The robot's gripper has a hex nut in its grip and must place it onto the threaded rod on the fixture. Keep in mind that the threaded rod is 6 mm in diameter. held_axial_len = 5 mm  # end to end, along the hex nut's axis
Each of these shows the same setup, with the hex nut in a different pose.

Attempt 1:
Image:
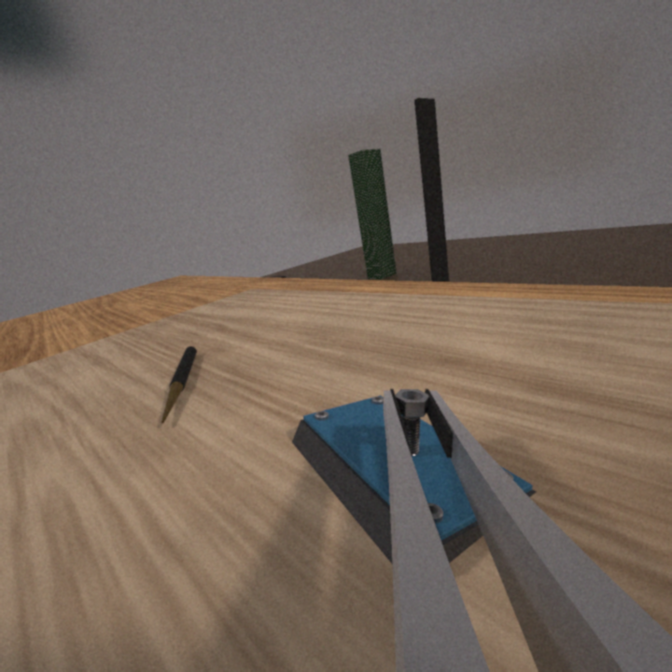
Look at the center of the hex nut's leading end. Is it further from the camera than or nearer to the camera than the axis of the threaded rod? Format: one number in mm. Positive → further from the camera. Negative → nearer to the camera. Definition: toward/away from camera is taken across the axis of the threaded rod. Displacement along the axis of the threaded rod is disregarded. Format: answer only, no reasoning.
0.0

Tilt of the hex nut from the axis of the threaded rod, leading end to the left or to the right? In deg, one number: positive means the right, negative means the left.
0

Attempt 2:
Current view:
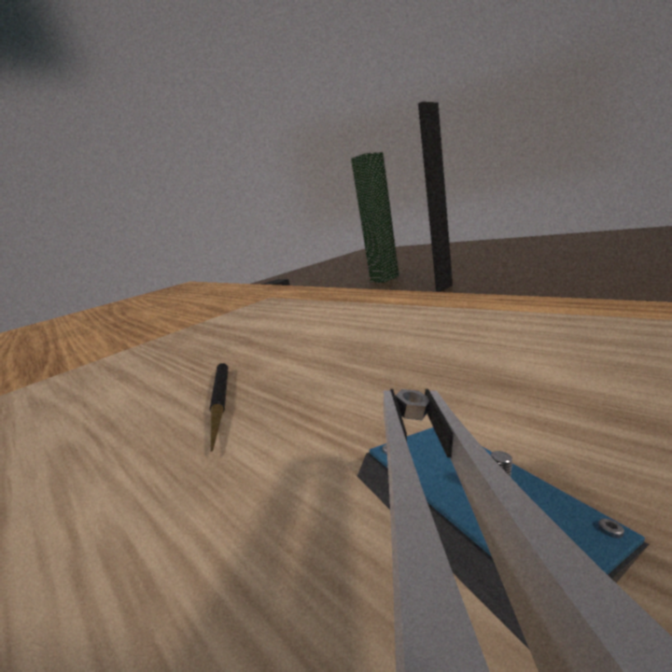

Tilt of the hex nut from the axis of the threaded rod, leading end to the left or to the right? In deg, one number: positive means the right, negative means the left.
-9

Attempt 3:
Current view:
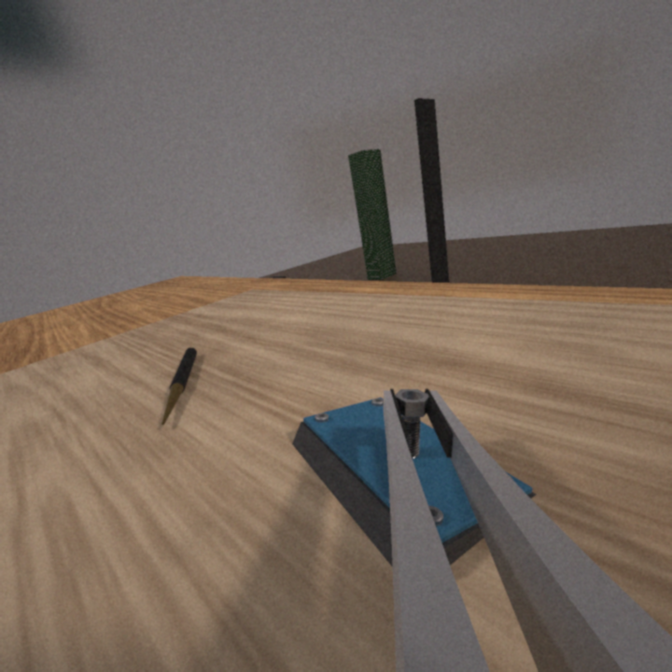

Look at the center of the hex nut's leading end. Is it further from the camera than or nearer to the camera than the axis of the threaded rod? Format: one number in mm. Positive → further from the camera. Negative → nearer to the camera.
0.0

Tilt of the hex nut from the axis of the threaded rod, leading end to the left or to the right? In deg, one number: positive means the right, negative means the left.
0

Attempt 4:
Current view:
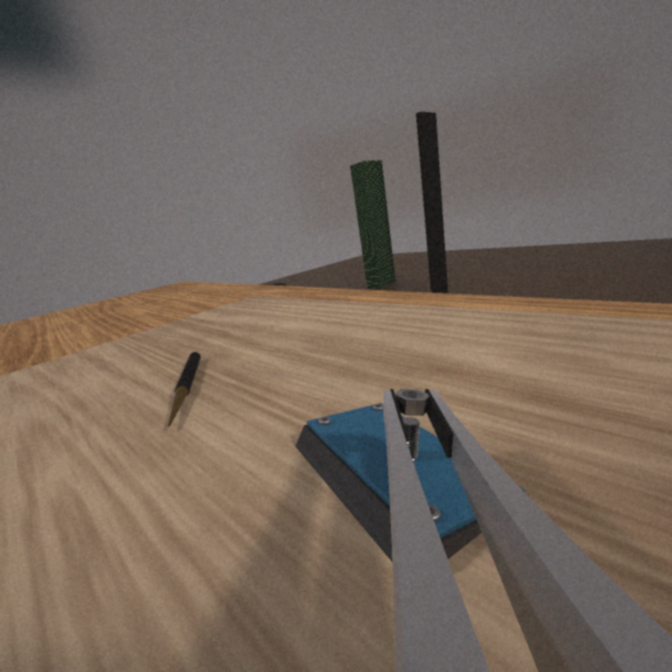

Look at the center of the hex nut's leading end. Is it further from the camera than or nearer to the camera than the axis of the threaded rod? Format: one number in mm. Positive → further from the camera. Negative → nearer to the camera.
-5.3

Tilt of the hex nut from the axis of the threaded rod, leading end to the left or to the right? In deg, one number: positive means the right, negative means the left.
-1

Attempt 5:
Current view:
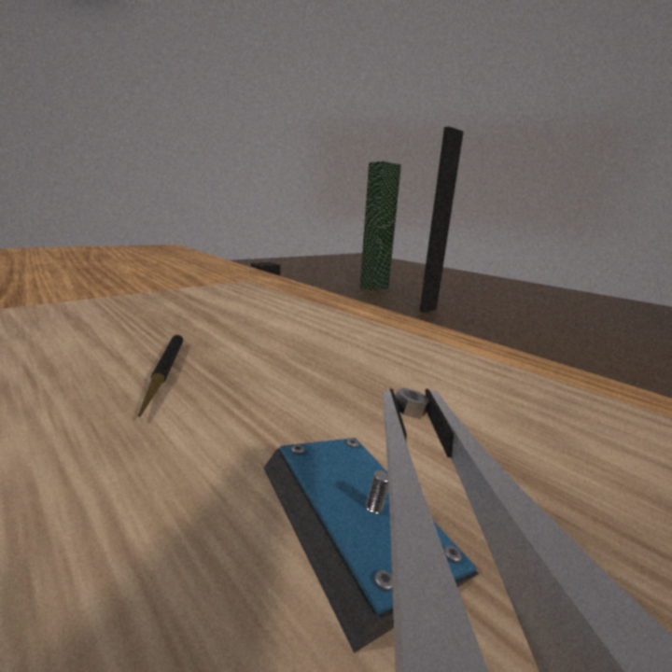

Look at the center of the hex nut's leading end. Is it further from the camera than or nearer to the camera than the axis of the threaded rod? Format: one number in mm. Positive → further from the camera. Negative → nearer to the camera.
-1.3

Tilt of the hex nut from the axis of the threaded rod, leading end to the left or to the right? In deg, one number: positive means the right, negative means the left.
-1

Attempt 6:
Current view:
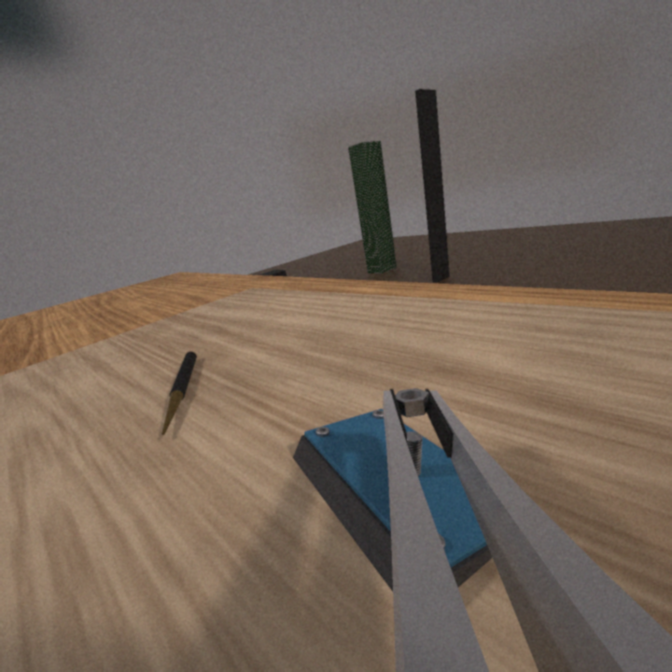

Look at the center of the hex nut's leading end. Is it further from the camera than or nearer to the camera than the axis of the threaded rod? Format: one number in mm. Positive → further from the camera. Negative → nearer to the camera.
2.4

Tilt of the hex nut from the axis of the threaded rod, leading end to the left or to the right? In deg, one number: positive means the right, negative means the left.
9

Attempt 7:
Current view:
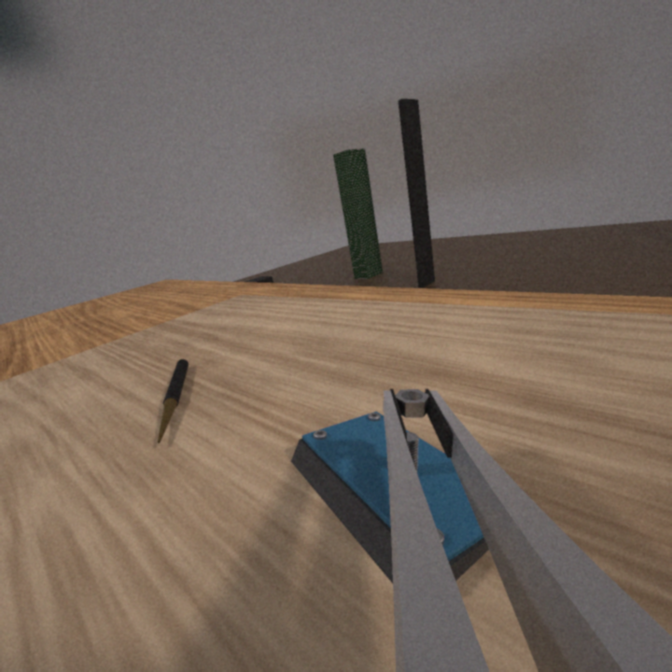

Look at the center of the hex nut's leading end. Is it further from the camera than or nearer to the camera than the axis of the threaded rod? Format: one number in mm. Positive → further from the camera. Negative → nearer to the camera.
-1.1

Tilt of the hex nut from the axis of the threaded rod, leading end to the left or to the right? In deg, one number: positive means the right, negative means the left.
1

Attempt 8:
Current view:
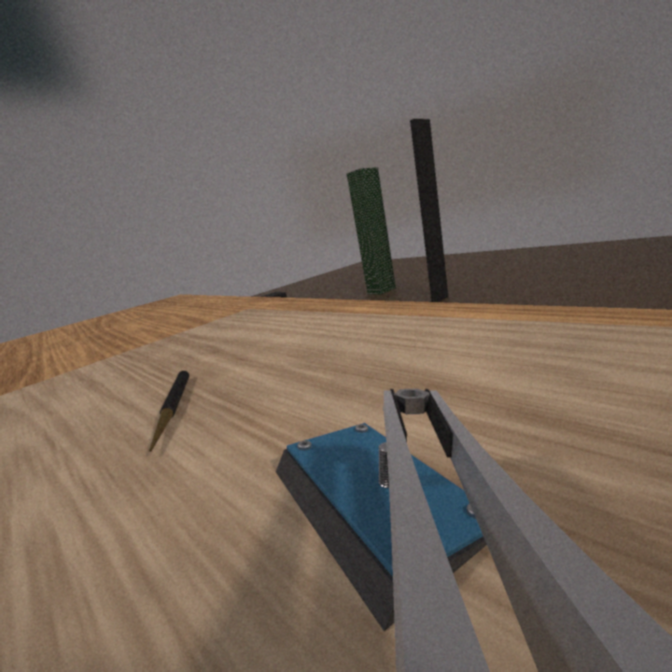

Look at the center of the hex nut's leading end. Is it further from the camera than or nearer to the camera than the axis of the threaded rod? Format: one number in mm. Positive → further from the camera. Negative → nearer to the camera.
1.5

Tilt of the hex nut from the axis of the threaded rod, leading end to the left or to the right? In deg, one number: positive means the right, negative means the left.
2
